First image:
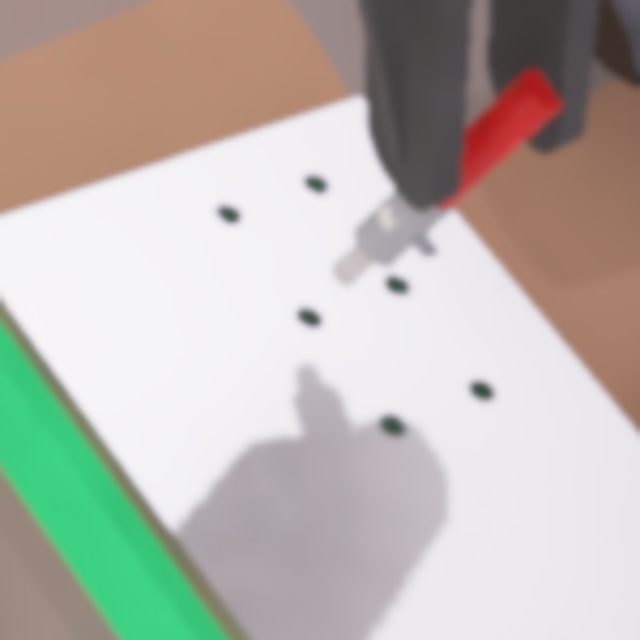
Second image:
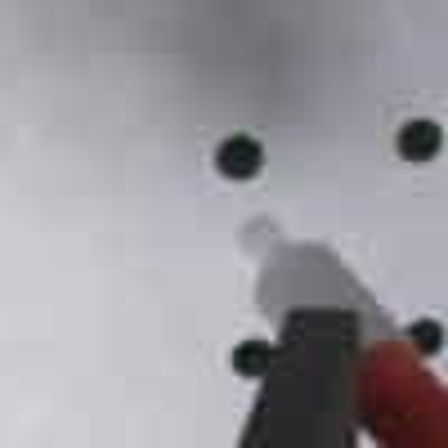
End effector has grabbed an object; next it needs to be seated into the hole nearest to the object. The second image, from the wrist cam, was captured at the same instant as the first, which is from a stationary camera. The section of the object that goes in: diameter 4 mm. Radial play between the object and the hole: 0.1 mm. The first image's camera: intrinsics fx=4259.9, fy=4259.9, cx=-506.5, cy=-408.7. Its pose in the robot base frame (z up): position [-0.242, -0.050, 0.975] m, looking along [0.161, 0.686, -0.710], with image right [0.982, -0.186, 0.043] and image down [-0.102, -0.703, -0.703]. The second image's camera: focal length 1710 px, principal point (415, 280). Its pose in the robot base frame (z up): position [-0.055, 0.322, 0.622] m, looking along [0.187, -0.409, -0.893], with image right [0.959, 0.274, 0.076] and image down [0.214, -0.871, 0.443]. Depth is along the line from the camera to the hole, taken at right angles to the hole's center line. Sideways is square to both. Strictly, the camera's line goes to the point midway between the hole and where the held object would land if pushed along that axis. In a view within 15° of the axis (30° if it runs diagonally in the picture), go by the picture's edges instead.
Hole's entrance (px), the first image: (309, 317)
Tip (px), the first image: (341, 276)
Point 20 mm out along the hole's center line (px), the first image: (350, 226)
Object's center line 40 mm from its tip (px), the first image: (523, 108)
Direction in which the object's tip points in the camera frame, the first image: [-0.49, 0.65, 0.58]
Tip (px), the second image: (256, 234)
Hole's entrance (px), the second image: (240, 158)
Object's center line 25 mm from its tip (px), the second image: (408, 412)
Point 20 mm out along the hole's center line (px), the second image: (269, 256)
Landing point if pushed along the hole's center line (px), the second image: (240, 180)
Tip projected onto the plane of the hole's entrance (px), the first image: (317, 328)

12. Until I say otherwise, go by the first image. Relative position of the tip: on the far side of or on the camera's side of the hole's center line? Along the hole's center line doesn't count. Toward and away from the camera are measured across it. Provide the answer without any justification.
Camera's side

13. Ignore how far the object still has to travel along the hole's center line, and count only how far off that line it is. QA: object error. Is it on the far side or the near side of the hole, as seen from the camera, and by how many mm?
Near side, 1.2 mm

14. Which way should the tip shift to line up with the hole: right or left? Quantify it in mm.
Left, 1.6 mm

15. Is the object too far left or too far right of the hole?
right

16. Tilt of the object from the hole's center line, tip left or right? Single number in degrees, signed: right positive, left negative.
-18

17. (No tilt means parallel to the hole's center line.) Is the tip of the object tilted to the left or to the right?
The tip is tilted to the left.

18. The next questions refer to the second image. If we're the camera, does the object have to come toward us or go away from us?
toward us

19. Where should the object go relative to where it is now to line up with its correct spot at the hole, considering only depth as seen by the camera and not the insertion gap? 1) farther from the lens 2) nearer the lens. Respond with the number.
2
